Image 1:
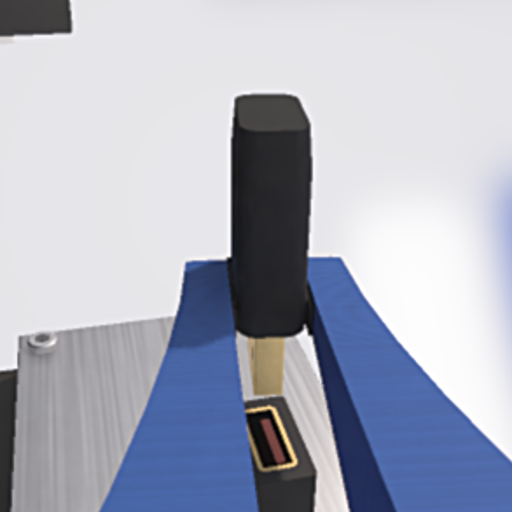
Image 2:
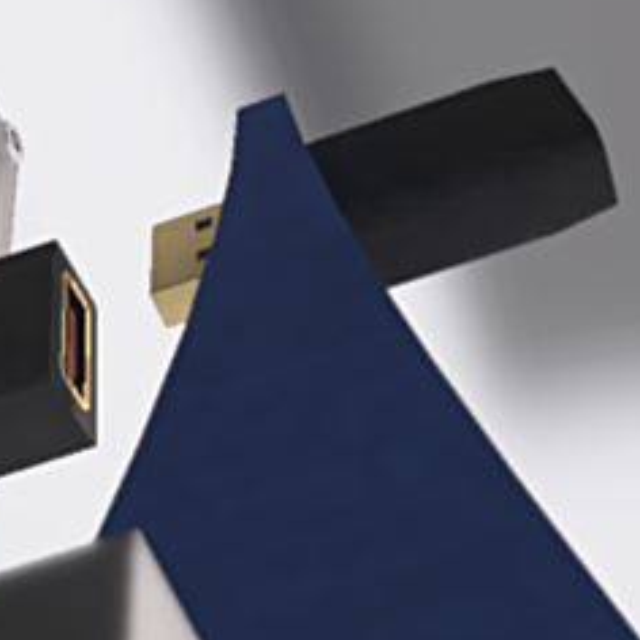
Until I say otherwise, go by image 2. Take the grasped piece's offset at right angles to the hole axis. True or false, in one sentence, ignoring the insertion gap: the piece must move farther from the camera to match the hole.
False, it must not move farther from the camera.
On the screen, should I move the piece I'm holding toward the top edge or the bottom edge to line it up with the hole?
bottom
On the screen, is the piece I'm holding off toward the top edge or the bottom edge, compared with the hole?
top
